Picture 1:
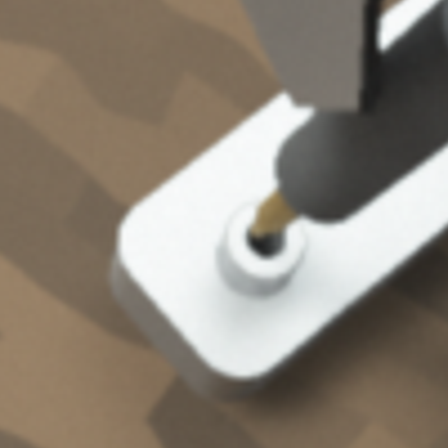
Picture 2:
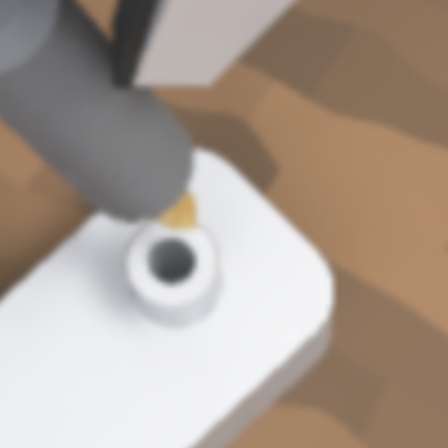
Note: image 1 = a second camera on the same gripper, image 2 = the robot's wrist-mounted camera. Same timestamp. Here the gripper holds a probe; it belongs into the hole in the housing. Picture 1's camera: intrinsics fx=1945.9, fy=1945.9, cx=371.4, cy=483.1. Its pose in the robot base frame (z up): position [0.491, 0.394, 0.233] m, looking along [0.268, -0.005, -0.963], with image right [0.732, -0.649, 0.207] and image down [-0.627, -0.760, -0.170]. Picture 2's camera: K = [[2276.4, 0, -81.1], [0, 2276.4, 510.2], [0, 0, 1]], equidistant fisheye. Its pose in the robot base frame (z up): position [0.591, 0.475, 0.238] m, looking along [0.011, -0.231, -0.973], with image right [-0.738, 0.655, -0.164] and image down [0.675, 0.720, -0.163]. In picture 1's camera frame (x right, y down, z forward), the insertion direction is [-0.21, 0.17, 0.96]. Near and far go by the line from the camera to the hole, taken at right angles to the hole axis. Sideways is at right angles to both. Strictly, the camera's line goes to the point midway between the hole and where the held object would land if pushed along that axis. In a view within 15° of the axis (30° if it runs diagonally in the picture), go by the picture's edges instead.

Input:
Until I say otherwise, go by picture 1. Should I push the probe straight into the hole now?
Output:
No. Swing the probe's top 10° left and 5° closer to the camera, pivoting on its lower end. Shift the probe 1.6 mm right and 2.3 mm farther from the camera. Then guide it straight in.
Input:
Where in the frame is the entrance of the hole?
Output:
[266, 238]
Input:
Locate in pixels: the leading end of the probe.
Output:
[253, 231]
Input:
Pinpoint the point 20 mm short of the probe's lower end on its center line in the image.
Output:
[322, 175]
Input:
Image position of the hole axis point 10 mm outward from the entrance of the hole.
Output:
[280, 211]
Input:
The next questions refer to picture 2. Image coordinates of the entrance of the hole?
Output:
[171, 261]
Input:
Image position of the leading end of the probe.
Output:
[193, 226]
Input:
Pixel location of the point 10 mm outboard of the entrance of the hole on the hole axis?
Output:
[165, 232]
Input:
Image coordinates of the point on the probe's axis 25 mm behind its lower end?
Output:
[120, 148]
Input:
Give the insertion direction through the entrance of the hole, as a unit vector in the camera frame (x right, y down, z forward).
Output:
[0.16, 0.16, 0.97]
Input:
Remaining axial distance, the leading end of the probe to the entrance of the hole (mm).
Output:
6.8 mm
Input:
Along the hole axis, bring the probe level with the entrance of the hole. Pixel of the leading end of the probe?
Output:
[196, 246]
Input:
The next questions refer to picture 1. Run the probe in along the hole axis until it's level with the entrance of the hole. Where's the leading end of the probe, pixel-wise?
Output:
[244, 249]
